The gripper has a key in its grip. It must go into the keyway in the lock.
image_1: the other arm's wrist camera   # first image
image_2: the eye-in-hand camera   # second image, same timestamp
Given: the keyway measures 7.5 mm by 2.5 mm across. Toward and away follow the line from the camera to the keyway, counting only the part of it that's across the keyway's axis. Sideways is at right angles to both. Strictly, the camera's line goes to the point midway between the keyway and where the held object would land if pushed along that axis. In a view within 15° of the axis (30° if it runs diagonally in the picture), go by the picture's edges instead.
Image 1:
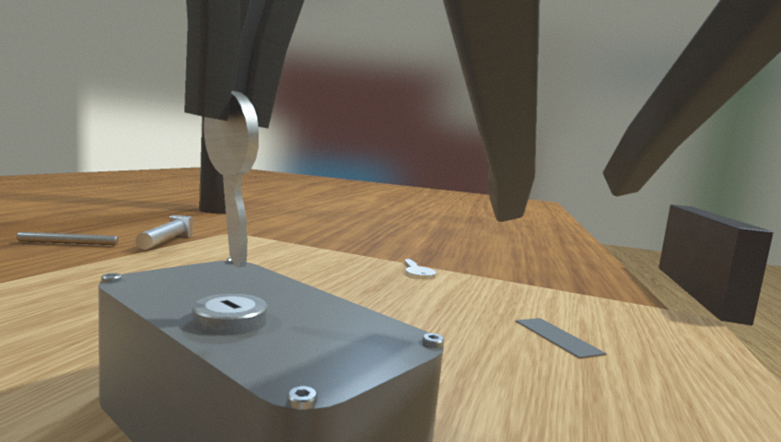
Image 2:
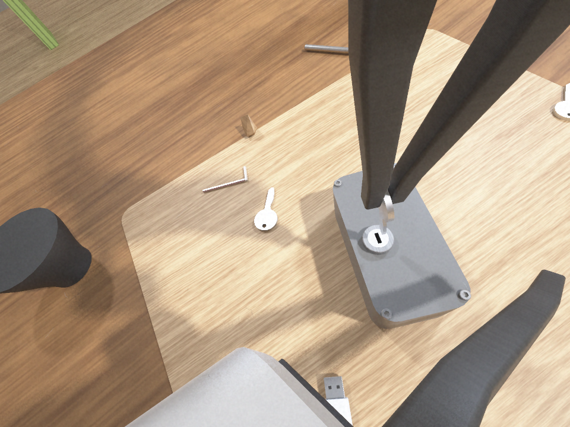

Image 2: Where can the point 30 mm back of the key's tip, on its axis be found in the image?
(383,206)
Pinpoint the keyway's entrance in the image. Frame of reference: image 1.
(230,304)
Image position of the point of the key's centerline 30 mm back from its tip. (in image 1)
(231,154)
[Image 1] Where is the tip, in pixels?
(240,266)
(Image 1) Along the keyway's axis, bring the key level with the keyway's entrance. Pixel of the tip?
(238,305)
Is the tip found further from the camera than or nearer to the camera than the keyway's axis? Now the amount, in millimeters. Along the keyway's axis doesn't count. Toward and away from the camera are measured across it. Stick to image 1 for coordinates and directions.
nearer, 1 mm
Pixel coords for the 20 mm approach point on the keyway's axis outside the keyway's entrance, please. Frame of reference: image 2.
(381,224)
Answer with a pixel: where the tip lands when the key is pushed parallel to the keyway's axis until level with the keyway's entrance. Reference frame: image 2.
(381,240)
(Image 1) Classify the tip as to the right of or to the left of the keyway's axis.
right
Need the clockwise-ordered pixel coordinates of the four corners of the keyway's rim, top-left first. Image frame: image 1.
(219,301), (227,299), (242,307), (234,309)
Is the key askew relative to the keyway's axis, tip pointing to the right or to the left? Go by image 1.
right
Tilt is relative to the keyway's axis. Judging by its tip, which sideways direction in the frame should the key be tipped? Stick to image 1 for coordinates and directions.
Left
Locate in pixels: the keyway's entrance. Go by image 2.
(378,238)
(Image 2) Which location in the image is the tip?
(383,233)
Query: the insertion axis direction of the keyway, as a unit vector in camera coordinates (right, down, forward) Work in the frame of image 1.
[-0.09, 0.98, 0.16]
